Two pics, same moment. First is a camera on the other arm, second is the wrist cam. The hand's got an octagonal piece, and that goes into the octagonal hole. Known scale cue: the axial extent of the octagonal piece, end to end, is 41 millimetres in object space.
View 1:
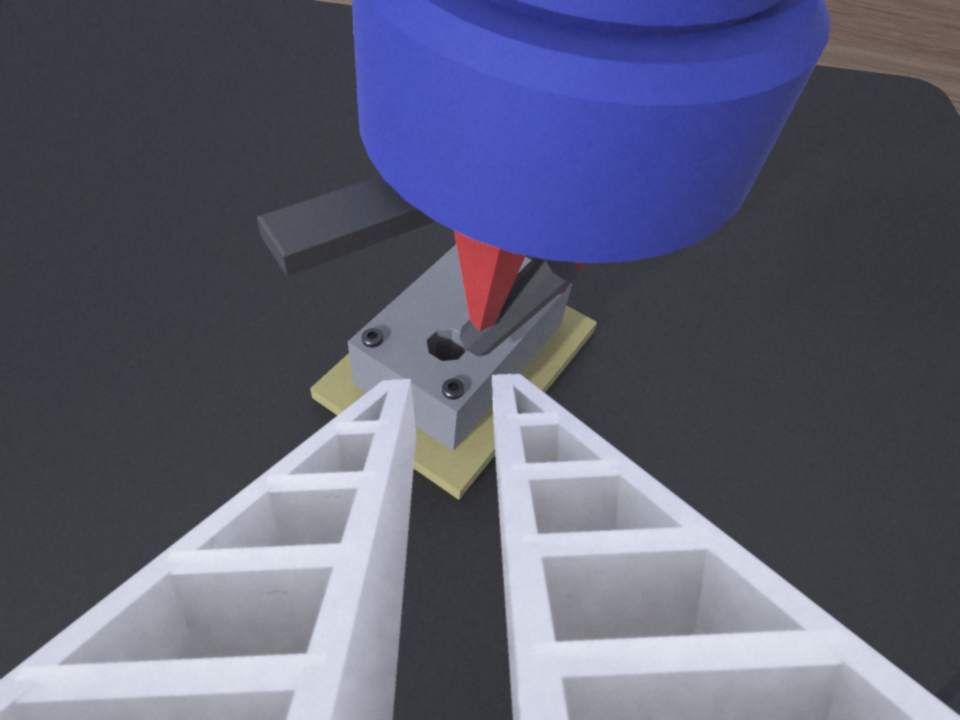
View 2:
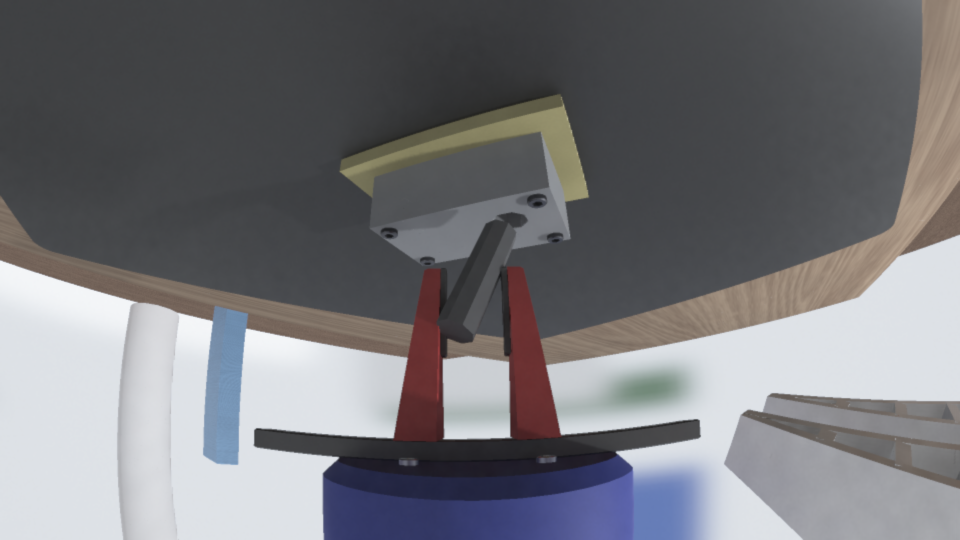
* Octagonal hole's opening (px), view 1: [447, 344]
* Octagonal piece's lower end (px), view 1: [475, 340]
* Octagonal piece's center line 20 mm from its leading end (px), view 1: [513, 305]
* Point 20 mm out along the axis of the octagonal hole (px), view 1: [450, 302]
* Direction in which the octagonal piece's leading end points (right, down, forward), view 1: [-0.55, 0.47, 0.70]
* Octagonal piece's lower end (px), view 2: [500, 232]
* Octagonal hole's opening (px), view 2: [509, 221]
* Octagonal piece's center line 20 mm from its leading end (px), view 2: [480, 275]
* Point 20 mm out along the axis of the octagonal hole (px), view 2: [513, 272]
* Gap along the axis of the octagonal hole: 8.6 mm
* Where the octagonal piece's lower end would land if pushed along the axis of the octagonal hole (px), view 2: [499, 210]
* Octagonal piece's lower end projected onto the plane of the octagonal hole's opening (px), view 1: [473, 357]
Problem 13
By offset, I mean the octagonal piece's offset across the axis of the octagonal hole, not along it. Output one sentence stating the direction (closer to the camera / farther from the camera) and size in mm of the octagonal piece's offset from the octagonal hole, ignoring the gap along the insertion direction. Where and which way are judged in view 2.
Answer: The octagonal piece is 8.9 mm closer to the camera.
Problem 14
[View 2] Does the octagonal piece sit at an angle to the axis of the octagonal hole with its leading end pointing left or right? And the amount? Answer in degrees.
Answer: 19.9 deg right
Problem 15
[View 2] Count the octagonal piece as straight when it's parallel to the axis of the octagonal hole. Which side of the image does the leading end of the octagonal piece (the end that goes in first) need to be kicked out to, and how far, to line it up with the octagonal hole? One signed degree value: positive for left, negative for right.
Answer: 19.9°
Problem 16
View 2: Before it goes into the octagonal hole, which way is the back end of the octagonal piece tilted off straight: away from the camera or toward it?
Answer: The back end is tilted 21.2° toward the camera.
